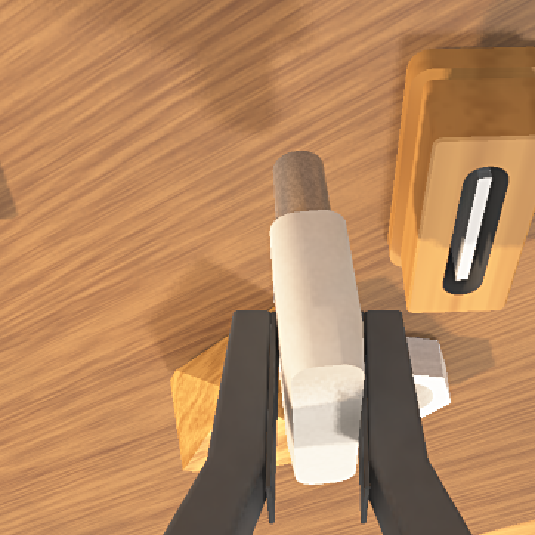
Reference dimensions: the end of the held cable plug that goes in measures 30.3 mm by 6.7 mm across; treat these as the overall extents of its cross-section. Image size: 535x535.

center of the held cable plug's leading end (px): (299, 228)
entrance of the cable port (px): (473, 236)
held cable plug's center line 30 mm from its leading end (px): (324, 412)
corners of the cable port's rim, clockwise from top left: (465, 168), (513, 166), (479, 293), (440, 294)
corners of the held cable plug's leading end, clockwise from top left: (271, 152), (323, 148), (322, 290), (279, 294)
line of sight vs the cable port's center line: 50°
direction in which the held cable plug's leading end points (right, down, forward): [-0.11, -0.86, 0.50]
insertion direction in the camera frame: [-0.05, -0.85, 0.52]
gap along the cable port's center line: 10.2 mm
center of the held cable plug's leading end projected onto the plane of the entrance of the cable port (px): (297, 176)

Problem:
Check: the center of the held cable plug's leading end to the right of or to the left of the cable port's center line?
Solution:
left

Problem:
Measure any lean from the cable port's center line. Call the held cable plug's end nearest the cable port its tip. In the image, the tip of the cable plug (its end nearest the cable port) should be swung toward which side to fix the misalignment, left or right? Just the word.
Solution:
right

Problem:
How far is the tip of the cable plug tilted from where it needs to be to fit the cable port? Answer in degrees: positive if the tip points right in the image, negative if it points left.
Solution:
-3°

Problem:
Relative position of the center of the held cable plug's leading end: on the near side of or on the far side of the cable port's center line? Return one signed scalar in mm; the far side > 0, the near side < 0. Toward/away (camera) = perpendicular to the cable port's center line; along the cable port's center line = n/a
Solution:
-18.7

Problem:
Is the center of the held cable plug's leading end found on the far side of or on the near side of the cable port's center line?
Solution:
near side

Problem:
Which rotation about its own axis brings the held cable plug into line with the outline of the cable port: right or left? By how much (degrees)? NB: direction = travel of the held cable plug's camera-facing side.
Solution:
right, 1°

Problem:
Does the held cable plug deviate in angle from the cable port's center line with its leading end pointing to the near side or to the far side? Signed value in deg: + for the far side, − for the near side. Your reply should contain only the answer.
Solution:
-2
